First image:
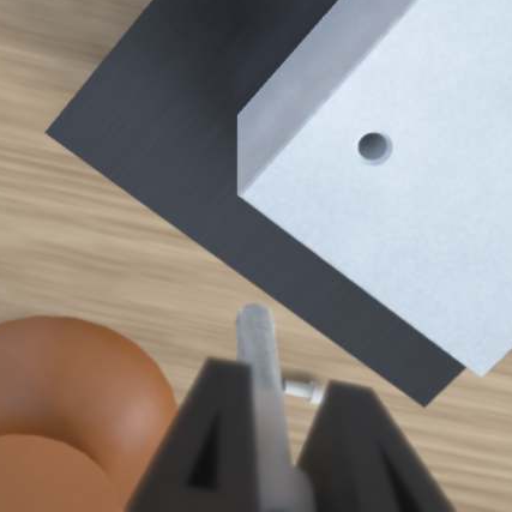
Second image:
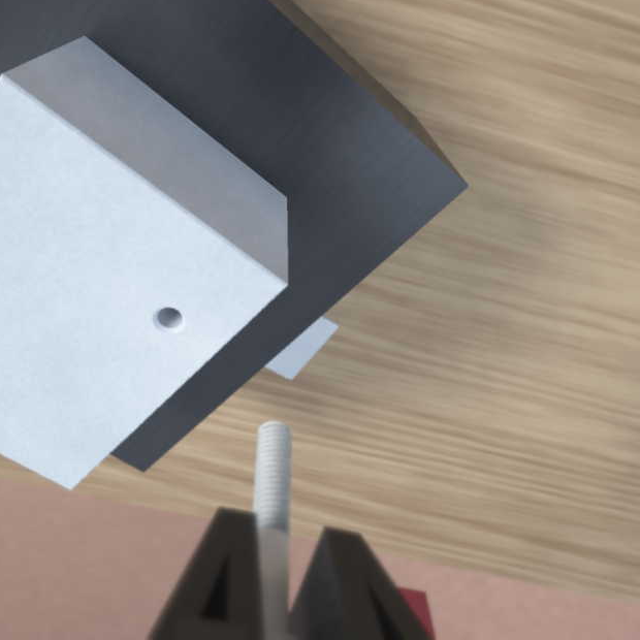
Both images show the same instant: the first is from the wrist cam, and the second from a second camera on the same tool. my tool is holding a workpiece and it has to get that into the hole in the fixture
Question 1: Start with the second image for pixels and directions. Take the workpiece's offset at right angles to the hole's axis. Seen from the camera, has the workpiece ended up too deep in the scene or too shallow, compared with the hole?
Too shallow
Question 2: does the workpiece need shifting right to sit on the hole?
no
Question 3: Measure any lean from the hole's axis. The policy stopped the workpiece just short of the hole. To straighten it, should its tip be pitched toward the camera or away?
Its tip should be pitched away from the camera.
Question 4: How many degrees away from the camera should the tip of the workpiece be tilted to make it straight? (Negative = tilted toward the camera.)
4°
